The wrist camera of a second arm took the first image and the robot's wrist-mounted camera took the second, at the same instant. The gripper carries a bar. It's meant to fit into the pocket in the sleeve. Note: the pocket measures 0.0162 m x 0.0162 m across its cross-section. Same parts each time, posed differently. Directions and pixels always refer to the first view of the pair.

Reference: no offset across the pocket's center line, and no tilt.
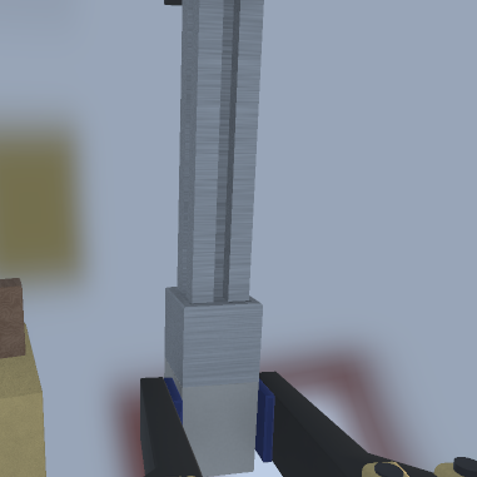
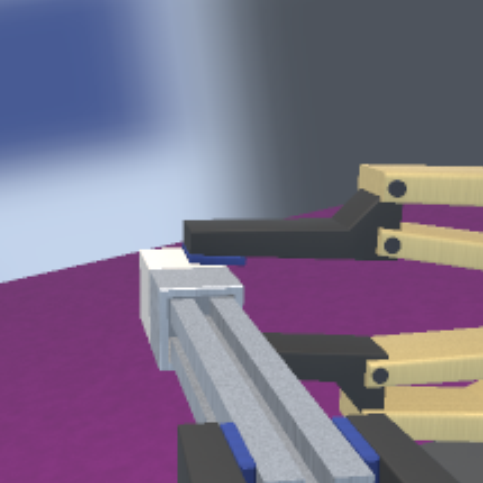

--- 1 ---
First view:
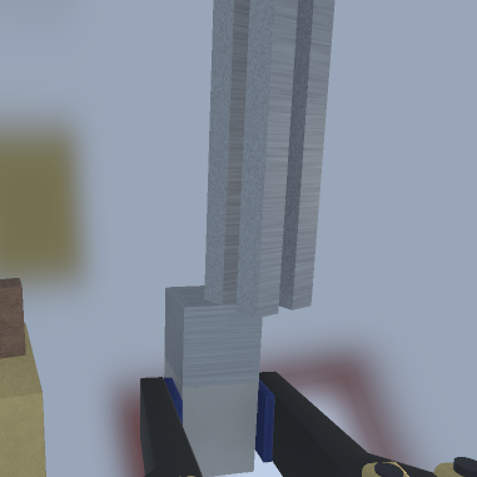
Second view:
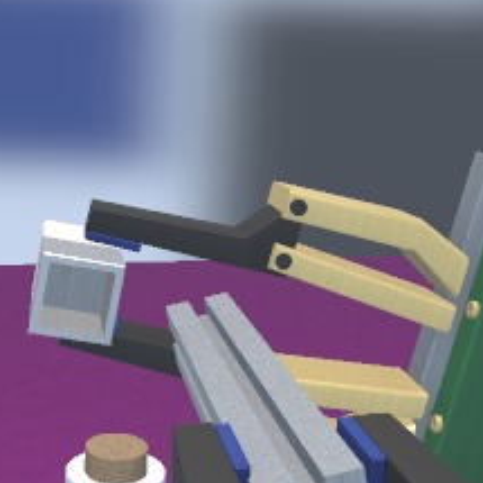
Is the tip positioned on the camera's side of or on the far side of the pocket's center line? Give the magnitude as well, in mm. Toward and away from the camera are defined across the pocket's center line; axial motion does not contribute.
camera's side, 28.4 mm

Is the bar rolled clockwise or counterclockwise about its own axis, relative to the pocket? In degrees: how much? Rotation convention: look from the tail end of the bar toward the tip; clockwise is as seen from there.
counterclockwise, 23 degrees

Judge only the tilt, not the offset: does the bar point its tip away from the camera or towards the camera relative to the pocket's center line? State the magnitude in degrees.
0 degrees
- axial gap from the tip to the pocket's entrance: 6.6 mm

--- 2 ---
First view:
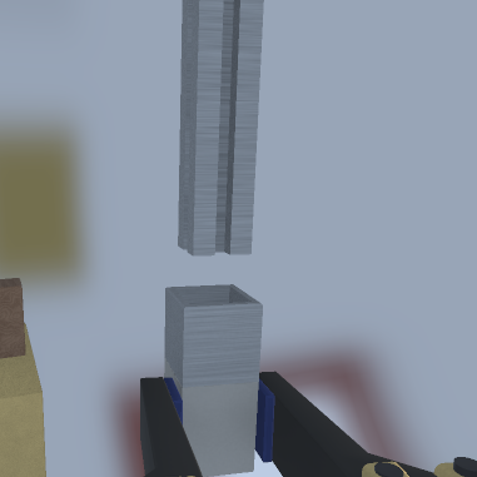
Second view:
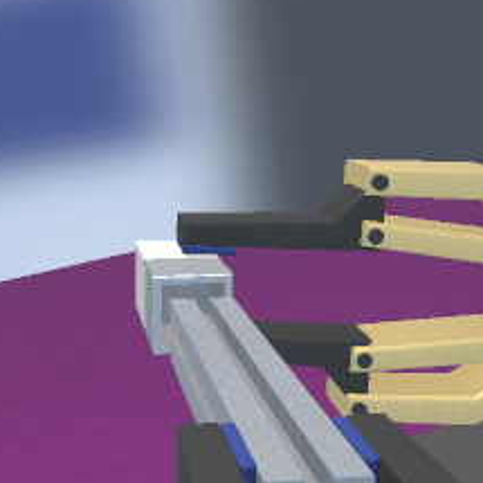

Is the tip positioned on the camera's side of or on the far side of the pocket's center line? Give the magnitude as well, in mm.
0.0 mm

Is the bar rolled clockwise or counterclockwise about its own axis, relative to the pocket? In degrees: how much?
0 degrees

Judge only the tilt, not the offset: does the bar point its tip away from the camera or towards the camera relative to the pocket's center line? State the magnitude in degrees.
0 degrees
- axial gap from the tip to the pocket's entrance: 12.1 mm

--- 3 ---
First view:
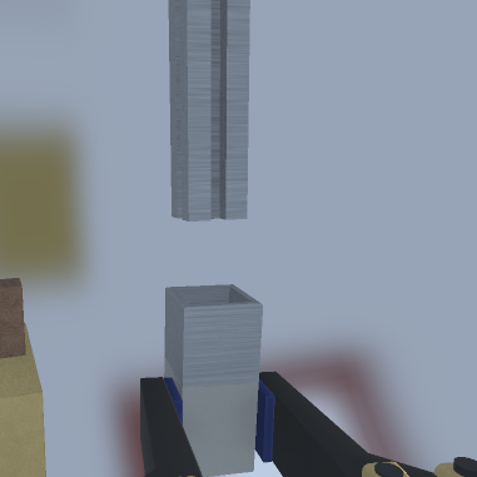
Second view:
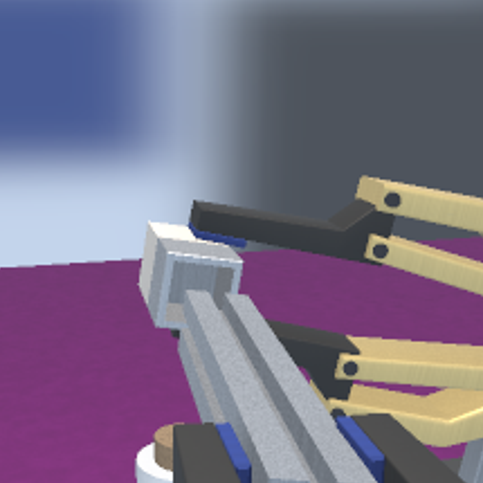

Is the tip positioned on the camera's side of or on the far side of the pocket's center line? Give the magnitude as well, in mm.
camera's side, 0.5 mm

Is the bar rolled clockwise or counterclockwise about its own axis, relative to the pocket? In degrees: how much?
counterclockwise, 2 degrees

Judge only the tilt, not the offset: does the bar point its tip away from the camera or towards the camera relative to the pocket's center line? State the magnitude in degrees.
towards, 1 degree
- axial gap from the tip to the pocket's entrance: 20.6 mm

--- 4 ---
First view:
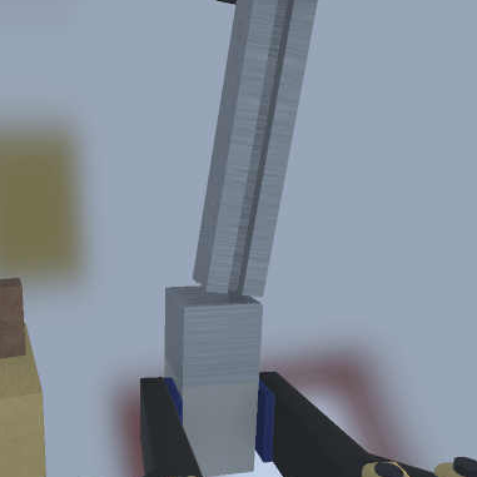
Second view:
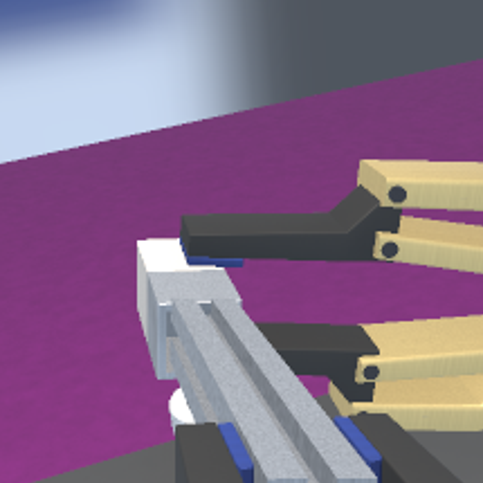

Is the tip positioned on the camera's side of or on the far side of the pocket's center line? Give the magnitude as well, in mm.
far side, 1.2 mm

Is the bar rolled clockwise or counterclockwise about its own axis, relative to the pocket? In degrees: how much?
clockwise, 3 degrees

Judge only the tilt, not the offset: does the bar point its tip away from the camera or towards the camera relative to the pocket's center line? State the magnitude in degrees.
towards, 3 degrees
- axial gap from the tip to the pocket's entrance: 1.8 mm
